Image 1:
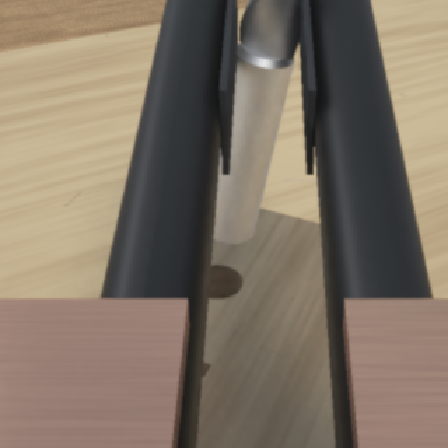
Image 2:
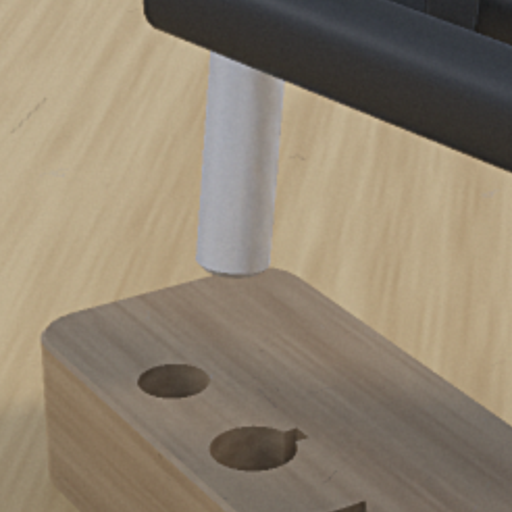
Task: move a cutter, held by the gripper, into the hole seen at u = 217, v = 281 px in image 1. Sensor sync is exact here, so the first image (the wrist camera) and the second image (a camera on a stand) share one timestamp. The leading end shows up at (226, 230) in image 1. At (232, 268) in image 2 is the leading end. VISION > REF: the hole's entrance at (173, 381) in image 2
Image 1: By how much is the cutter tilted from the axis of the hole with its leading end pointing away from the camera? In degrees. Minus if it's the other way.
0
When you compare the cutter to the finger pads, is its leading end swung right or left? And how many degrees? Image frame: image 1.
Left, 11°
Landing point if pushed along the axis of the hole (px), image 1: (222, 316)
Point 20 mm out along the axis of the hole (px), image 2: (170, 263)
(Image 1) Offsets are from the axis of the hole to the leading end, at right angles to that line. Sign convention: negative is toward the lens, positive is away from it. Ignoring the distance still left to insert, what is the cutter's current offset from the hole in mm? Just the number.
-11
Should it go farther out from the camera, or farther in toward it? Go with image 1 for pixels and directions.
Farther out from the camera, 11 mm.
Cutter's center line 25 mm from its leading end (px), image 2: (244, 104)
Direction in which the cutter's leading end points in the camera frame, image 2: [-0.08, 0.94, 0.32]
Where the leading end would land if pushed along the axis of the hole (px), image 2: (234, 397)
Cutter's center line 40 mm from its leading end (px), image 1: (266, 48)
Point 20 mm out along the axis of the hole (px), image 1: (219, 205)
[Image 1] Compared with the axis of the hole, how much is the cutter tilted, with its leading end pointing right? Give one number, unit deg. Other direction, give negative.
-8
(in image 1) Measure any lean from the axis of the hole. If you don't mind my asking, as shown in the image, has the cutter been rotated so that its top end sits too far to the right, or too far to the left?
Its top end sits 8° too far to the right.
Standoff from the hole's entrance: 22 mm
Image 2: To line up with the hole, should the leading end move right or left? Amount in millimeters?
Left, 9 mm
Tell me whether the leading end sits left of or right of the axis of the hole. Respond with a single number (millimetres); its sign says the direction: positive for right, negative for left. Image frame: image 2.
9
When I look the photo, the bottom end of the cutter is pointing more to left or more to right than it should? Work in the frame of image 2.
left
